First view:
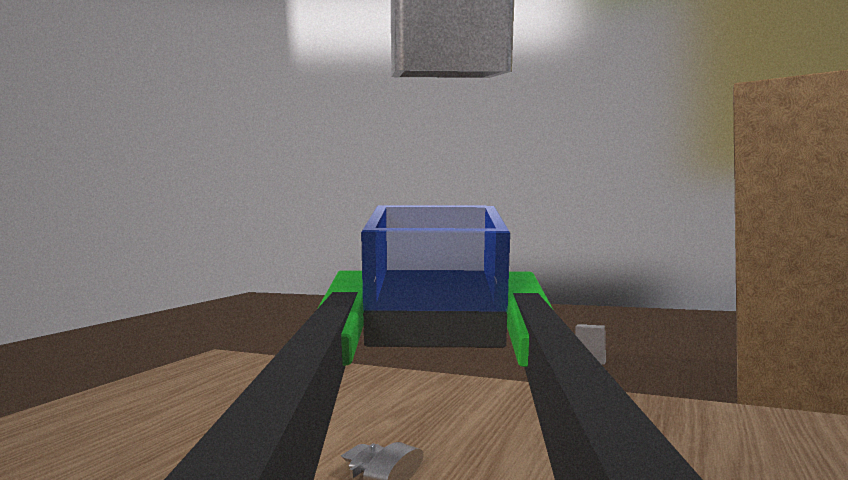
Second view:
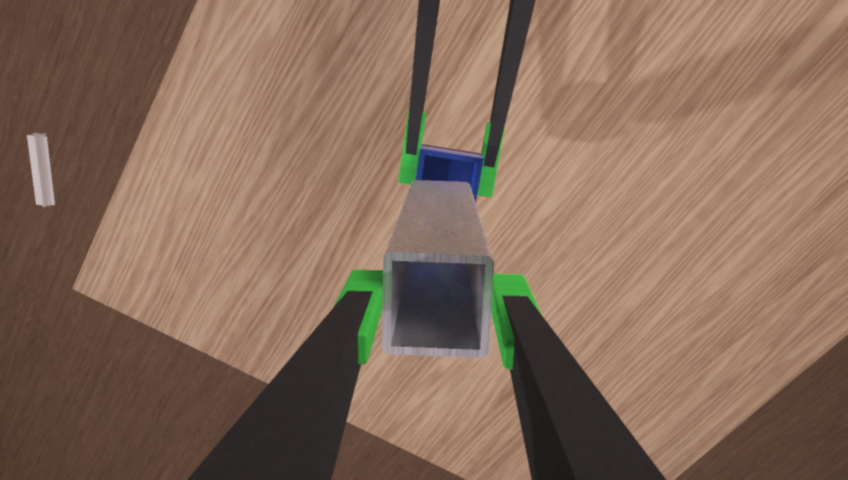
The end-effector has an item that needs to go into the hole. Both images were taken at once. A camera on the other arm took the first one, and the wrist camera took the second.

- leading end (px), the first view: (447, 74)
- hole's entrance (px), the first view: (435, 216)
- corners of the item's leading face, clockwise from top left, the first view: (395, 69), (513, 71), (488, 78), (391, 77)
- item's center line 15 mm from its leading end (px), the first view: (447, 17)
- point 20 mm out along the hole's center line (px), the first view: (436, 144)
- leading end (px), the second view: (439, 210)
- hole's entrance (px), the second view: (446, 185)
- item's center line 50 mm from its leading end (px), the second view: (438, 233)
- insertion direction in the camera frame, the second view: [0.02, -0.24, 0.97]
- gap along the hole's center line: 39 mm
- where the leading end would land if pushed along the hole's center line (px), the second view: (439, 196)
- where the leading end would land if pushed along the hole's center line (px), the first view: (445, 211)

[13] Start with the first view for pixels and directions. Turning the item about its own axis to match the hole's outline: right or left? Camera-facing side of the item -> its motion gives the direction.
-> left

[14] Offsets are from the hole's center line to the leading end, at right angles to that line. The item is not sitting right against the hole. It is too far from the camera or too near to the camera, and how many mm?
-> Too far from the camera, by 7 mm.

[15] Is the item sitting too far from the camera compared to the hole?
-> Yes

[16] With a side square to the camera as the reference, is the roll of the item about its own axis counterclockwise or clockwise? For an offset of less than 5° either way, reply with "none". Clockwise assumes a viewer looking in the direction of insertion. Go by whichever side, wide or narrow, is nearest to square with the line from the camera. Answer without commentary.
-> counterclockwise

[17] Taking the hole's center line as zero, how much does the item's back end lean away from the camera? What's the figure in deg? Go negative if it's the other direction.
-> 0

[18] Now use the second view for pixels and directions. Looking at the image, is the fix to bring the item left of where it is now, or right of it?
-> The fix is to bring it right.

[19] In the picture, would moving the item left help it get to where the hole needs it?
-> No
